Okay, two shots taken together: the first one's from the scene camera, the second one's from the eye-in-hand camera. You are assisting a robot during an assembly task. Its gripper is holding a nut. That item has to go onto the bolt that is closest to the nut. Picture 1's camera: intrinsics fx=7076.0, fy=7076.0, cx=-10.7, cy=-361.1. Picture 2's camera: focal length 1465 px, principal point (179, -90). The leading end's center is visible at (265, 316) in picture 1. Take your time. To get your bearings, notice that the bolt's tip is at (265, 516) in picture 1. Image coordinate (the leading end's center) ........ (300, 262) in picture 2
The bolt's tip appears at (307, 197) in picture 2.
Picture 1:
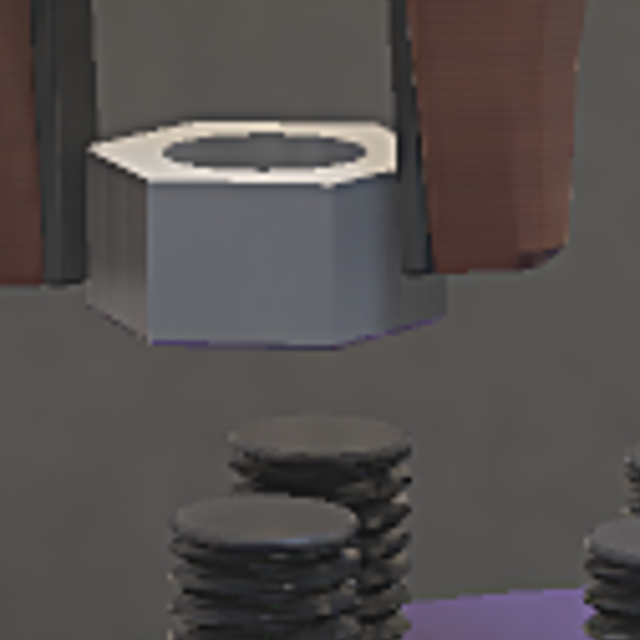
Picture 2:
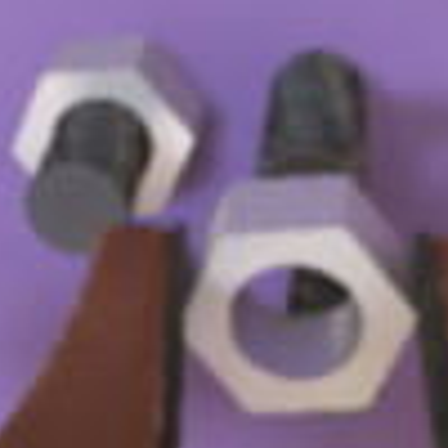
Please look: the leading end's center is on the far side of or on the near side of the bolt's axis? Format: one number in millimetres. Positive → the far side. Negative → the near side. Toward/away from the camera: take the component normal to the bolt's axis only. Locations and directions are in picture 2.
0.0
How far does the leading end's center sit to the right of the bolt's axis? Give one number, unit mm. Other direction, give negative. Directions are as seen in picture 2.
0.0
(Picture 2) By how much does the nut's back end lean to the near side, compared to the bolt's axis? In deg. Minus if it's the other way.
0
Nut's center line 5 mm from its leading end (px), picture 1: (264, 195)
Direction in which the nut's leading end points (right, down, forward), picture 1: [0.01, 0.99, 0.11]
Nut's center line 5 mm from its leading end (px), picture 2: (297, 306)
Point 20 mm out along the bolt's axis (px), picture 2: (288, 372)
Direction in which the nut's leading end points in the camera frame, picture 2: [0.13, -0.33, 0.94]
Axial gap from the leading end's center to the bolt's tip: 8.3 mm
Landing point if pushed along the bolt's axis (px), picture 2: (307, 197)
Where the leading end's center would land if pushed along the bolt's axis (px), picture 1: (264, 516)
